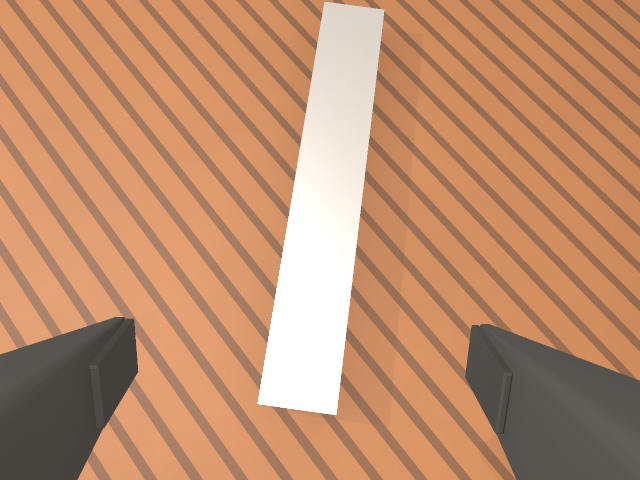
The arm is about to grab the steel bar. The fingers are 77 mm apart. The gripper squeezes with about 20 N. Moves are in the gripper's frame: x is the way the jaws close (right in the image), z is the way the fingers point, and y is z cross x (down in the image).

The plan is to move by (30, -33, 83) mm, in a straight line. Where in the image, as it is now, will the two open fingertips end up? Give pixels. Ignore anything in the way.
(286, 158) and (492, 163)

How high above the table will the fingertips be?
29 mm

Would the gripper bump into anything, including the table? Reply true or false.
false

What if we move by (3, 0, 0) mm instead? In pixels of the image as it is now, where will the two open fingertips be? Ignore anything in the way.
(151, 345) and (481, 351)

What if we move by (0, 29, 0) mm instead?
(145, 451) and (454, 455)

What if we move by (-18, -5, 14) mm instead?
(82, 300) and (385, 306)

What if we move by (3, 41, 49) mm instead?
(200, 383) and (422, 387)
